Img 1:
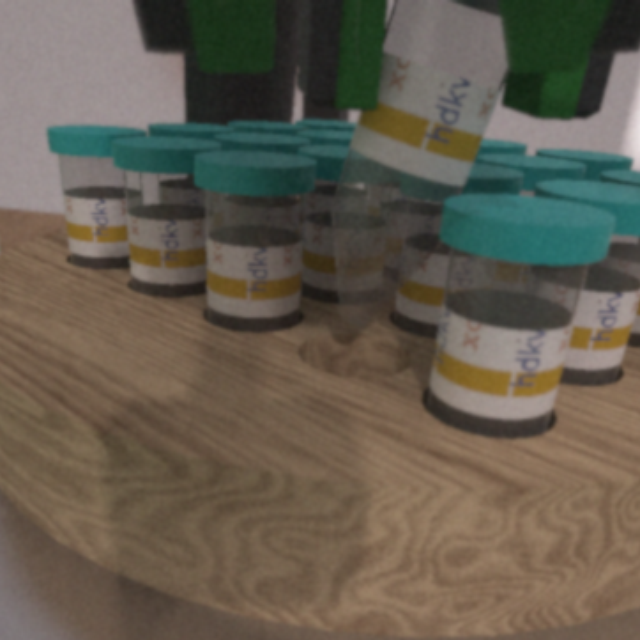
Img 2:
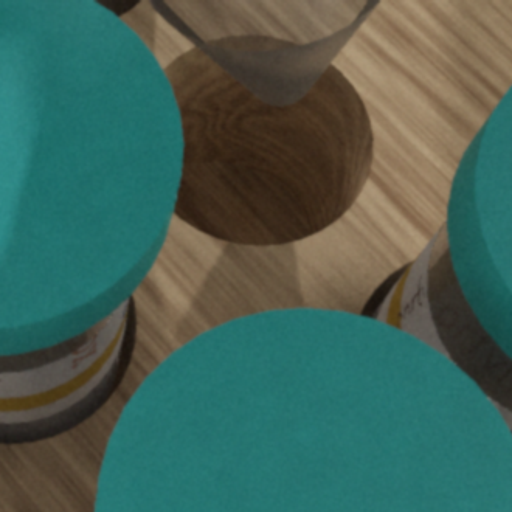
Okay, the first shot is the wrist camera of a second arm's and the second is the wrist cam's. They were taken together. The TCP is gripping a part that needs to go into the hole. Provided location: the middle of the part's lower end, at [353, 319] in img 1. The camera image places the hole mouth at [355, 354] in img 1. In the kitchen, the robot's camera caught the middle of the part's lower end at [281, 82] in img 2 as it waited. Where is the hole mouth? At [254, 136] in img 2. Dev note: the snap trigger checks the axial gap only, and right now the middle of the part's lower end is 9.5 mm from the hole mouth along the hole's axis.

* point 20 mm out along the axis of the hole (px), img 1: [362, 274]
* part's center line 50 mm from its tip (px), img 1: [431, 94]
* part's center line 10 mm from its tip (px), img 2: [277, 24]
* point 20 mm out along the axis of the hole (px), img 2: [287, 37]
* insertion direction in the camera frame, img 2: [0.00, 0.29, 0.96]
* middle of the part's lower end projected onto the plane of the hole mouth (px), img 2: [266, 125]
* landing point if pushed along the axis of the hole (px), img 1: [350, 356]
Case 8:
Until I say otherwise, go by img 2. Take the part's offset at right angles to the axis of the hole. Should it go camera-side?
Yes.
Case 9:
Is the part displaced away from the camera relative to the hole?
Yes
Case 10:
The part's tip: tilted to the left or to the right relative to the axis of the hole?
right
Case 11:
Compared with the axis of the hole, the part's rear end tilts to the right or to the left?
left
